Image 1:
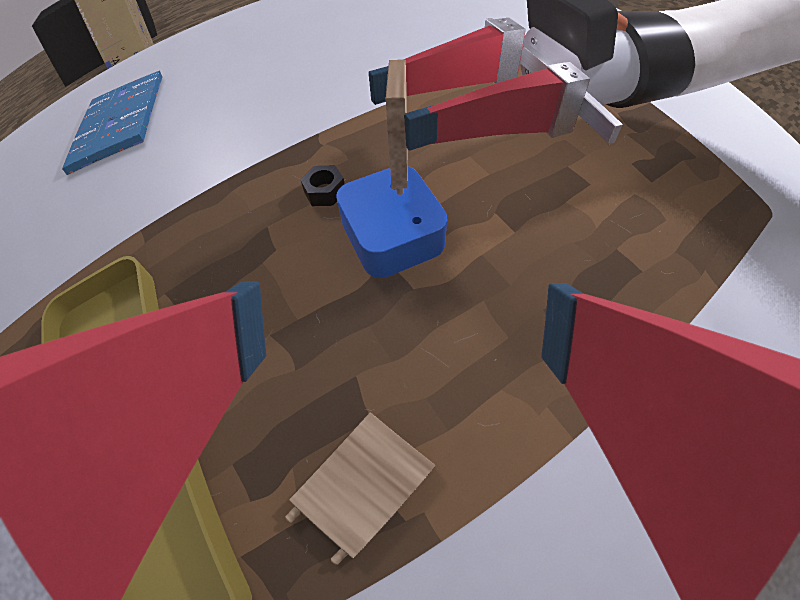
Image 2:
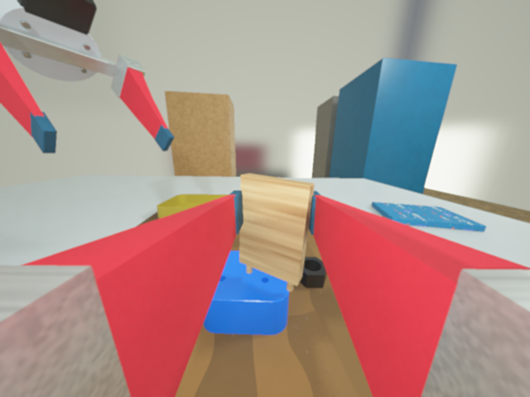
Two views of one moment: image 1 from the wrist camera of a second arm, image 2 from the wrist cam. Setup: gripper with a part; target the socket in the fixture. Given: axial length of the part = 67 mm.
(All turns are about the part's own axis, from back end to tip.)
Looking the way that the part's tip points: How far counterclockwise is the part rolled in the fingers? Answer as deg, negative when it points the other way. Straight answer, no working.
-26

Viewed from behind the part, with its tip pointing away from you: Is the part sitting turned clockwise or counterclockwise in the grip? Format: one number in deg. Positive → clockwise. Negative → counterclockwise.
26

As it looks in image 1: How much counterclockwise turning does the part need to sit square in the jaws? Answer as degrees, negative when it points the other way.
26

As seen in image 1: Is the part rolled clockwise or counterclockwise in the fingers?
Clockwise
